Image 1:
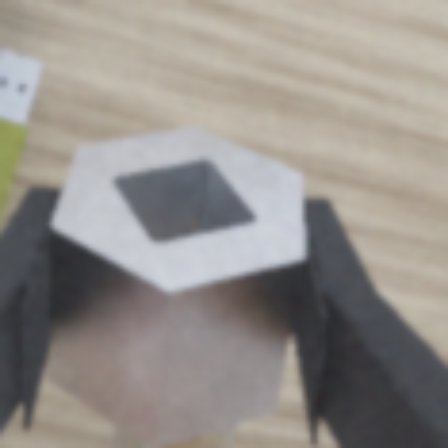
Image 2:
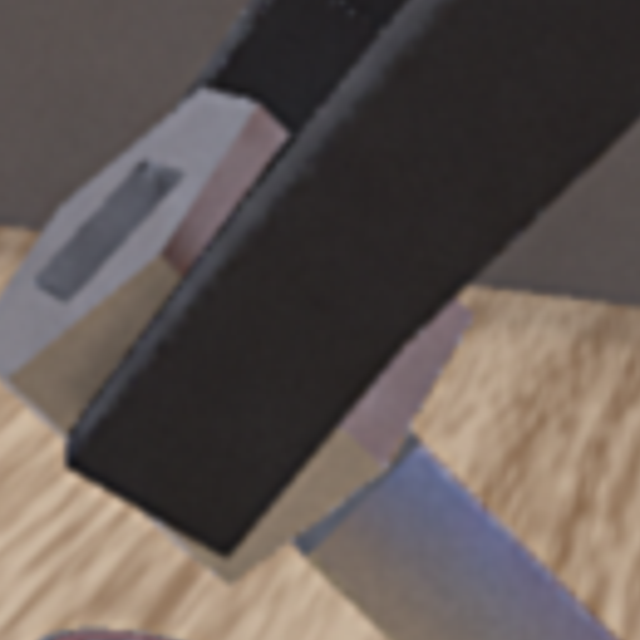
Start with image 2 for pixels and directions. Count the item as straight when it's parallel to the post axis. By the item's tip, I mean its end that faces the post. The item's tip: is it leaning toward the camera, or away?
away

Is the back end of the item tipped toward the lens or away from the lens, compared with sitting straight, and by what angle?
Toward the lens, 2°

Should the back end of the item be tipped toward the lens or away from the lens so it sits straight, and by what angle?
Away from the lens, 2°

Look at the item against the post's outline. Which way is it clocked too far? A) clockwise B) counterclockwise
B

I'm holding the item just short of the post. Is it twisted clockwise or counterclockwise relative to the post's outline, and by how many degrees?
Counterclockwise, 5 degrees.

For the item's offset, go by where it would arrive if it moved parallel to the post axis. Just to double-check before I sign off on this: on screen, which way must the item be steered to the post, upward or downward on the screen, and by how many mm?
Downward, 1 mm

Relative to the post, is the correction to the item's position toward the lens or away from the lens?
Away from the lens

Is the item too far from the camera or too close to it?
Too close to the camera, by 3 mm.
